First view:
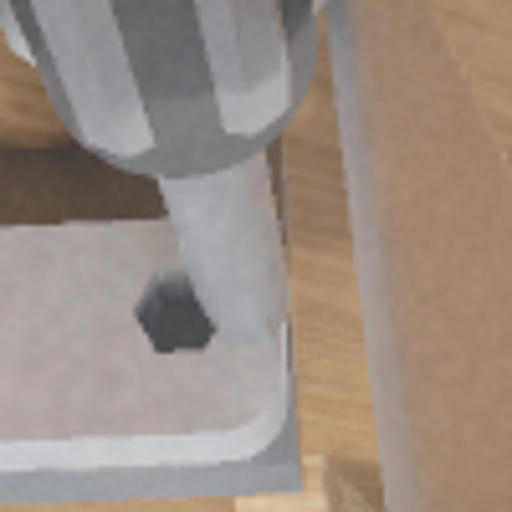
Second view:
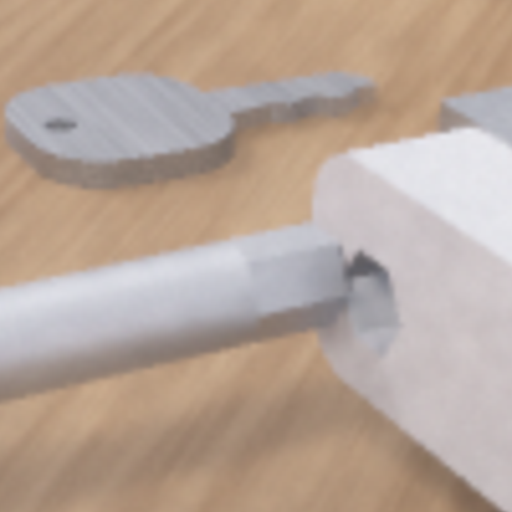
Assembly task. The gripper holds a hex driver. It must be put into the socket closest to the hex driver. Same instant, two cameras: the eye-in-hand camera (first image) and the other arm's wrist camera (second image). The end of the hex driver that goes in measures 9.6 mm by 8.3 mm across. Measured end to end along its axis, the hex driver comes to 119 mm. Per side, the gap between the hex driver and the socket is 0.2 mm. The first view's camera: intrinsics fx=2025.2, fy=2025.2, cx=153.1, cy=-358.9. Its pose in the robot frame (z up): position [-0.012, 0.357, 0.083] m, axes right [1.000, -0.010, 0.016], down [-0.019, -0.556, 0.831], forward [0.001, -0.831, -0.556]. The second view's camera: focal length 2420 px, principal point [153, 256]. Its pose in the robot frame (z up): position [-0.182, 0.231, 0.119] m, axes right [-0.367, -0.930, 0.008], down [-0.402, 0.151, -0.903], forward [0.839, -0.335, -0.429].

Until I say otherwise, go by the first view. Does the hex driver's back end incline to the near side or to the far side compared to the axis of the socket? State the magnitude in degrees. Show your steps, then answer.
If it were straight, the hex driver would be seen about 16° from end-on
It's seen about 16° from end-on
Its back end leans 16 - 16 = 0°
Final answer: 0°
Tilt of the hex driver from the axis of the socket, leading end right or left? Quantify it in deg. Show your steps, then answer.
Leading end at [247, 305]
50 mm back along its center line: [204, 139]
If it were straight, that would be at [204, 139]
The difference has a component of 0.0 px right
At about 11.88 px/mm, that's 0.0 / 11.88 = 0.0 mm
Its back end leans asin(0.0 / 50) = 0° that way
Final answer: 0°
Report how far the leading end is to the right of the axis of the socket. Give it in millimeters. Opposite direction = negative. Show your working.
Leading end at [247, 305], socket at [179, 309]
Gap along the axis ≈ 0.2 mm
Pushed straight in, it lands at [247, 306]
Its miss has a component of 65.7 px right
Scale that way ≈ 9.56 px/mm
Offset = 65.7 / 9.56 = 6.9 mm
Final answer: +6.9
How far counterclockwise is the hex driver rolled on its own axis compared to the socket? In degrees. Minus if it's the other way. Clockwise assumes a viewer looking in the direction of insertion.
0
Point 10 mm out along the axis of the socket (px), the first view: [169, 281]
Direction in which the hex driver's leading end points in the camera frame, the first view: [0.11, 0.55, 0.83]
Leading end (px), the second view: [328, 272]
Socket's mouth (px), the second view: [371, 303]
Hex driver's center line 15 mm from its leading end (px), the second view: [182, 304]
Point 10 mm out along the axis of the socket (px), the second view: [273, 326]
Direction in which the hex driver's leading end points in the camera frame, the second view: [0.89, -0.19, 0.42]
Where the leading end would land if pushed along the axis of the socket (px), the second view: [329, 271]
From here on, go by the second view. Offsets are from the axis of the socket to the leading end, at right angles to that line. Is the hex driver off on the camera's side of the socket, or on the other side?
the other side
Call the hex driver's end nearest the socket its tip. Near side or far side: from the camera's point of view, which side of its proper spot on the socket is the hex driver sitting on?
Far side
